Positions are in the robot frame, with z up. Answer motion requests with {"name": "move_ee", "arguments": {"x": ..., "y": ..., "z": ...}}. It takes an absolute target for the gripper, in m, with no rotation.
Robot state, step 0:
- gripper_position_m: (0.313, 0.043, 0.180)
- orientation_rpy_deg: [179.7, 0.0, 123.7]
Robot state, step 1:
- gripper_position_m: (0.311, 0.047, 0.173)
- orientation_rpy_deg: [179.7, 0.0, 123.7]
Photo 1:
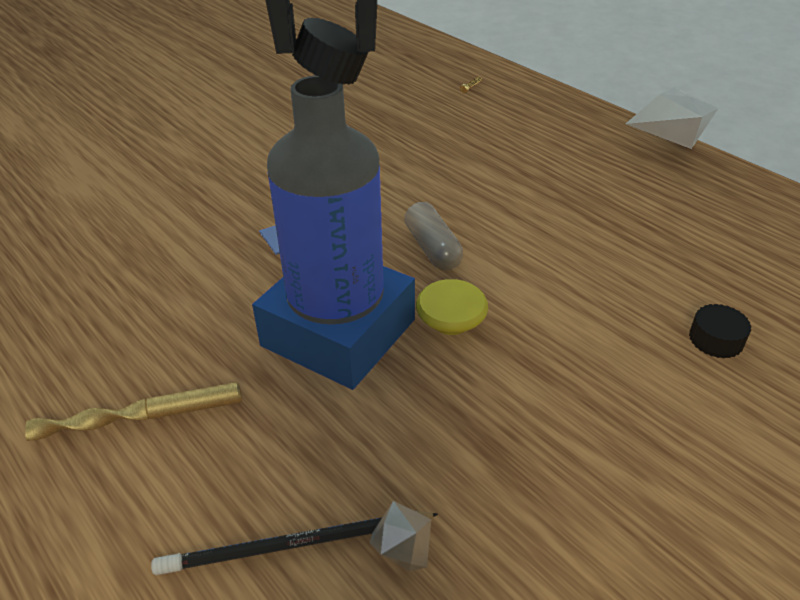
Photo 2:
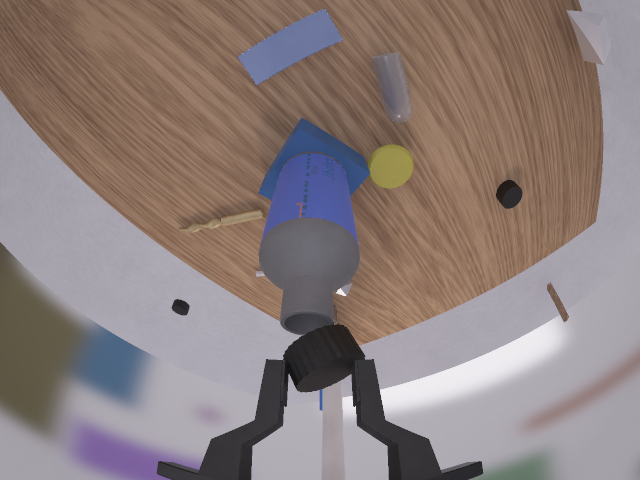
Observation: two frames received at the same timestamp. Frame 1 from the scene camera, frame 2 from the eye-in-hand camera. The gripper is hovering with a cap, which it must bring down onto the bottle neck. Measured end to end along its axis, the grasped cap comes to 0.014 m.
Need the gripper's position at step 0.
(0.313, 0.043, 0.180)

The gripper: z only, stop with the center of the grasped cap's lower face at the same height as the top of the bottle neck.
{"name": "move_ee", "arguments": {"x": 0.311, "y": 0.047, "z": 0.163}}

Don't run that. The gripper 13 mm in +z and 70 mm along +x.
{"name": "move_ee", "arguments": {"x": 0.381, "y": 0.047, "z": 0.186}}

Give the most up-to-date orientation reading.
[179.7, 0.0, 123.7]
